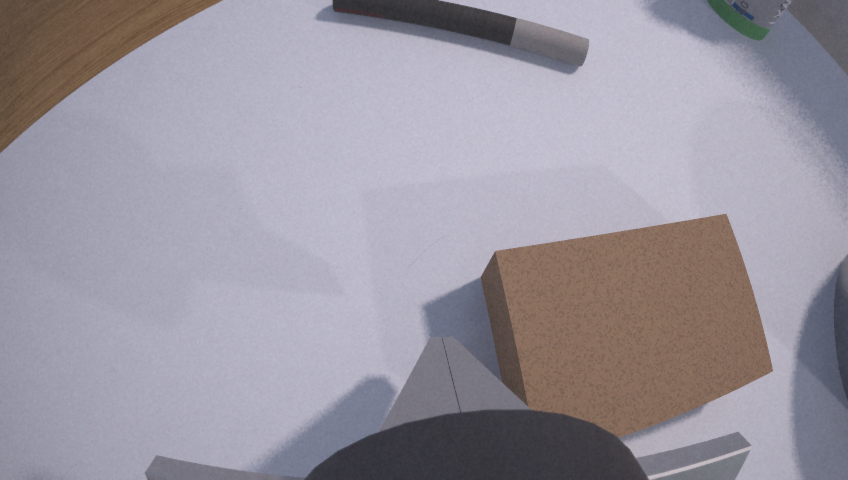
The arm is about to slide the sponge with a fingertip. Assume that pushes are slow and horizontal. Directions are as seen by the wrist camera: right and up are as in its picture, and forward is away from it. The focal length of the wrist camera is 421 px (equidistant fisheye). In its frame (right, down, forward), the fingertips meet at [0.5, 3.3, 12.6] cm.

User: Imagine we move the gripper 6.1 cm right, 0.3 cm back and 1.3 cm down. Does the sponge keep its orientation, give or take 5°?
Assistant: No

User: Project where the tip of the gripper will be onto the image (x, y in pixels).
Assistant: [623, 378]

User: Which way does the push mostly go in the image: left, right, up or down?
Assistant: right
